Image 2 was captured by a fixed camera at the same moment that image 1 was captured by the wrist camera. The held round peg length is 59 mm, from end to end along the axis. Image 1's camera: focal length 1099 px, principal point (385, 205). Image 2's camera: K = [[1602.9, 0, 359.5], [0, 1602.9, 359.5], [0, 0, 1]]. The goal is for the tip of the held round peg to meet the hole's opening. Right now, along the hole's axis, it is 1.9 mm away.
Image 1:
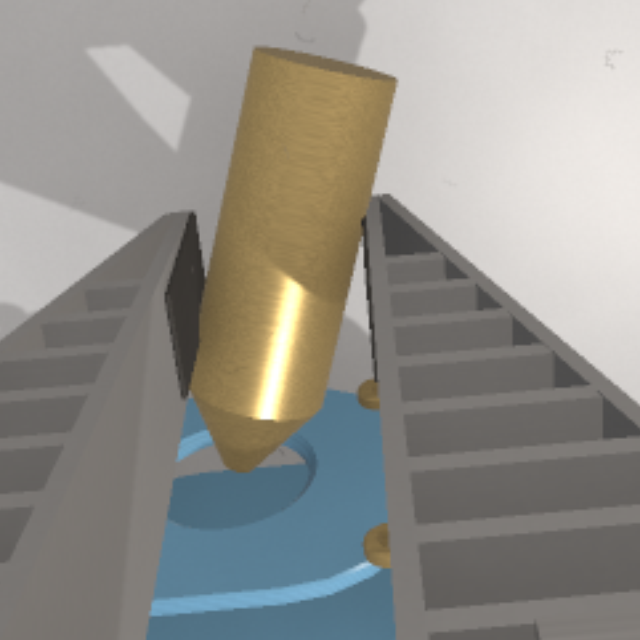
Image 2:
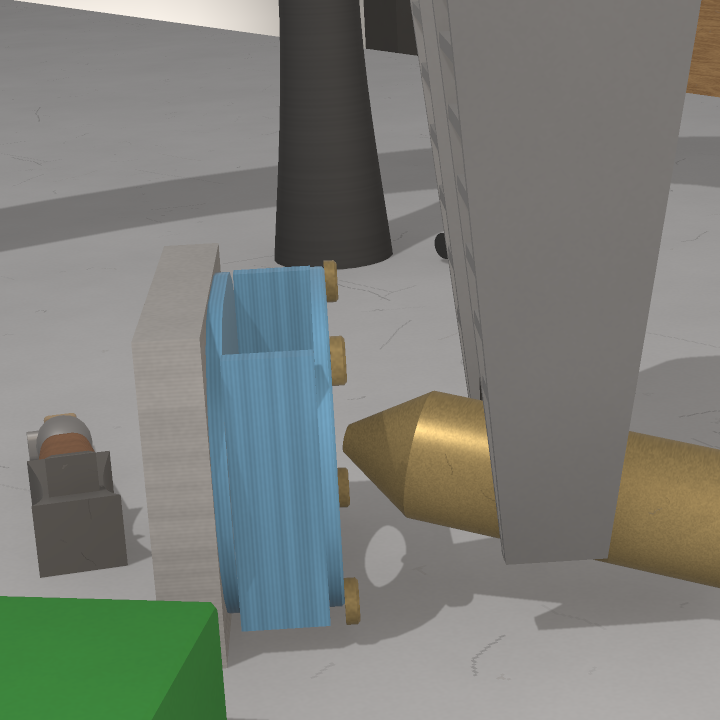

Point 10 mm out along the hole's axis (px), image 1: (221, 414)
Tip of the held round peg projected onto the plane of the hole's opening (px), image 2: (334, 438)
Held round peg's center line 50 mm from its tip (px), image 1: (311, 130)
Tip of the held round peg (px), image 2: (346, 438)

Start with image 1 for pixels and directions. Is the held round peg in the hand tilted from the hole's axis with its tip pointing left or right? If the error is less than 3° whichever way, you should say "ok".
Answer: Left

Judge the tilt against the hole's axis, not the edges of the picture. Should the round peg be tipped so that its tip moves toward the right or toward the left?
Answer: Its tip should move toward the right.
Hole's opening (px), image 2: (334, 442)

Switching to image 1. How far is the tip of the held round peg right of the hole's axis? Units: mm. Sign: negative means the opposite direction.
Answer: 1

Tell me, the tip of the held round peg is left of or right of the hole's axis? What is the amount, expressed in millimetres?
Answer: Right, 1 mm
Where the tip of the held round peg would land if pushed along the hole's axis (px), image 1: (240, 476)
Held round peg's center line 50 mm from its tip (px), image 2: (672, 508)
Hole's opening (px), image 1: (230, 472)

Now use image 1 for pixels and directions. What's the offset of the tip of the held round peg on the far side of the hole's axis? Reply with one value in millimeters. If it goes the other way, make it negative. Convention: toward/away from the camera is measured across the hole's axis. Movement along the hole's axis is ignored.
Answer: -1

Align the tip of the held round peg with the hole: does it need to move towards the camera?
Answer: No
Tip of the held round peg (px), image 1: (238, 465)
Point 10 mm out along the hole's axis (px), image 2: (399, 438)

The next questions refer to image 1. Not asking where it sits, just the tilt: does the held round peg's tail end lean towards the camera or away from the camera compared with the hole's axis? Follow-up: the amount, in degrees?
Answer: Away, 7°

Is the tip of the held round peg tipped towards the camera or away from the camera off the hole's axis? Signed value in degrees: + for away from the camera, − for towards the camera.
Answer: -7

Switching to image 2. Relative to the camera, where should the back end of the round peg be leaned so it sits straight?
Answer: Away from the camera

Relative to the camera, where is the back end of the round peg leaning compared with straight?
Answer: Toward the camera
